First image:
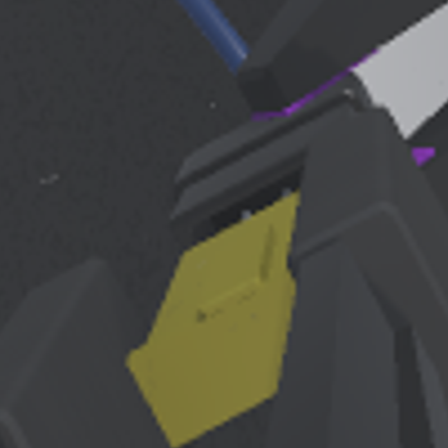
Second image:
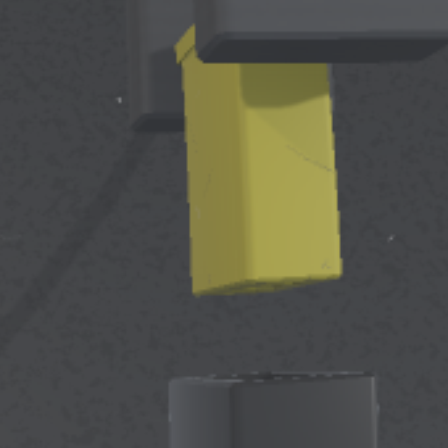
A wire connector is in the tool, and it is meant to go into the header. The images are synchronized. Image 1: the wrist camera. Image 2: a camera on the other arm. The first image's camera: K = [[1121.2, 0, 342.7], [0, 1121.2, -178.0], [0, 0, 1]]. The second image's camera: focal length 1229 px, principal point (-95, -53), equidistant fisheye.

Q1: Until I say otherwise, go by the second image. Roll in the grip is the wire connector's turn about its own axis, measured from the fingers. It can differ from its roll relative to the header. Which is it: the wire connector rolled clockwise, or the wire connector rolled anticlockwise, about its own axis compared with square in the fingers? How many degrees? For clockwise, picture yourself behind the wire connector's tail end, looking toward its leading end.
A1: 0°

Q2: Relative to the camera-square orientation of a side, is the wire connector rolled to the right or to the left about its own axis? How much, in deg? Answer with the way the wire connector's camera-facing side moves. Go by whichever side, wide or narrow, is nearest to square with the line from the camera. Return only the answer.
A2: Right, 16°

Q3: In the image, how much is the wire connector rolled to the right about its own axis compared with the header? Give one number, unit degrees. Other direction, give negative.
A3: 0
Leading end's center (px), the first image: (277, 243)
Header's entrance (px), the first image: (281, 219)
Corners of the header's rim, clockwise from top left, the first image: (187, 228), (341, 145), (376, 209), (222, 292)
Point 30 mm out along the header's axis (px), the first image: (260, 330)
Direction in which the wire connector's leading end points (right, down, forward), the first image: [0.01, 0.00, 1.00]
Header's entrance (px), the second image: (264, 375)
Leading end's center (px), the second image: (261, 288)
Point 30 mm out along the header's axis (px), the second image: (247, 54)
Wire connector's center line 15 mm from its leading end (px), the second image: (253, 126)
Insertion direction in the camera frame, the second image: [0.00, 0.95, -0.33]
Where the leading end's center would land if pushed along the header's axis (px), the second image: (264, 376)
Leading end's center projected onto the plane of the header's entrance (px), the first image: (282, 218)
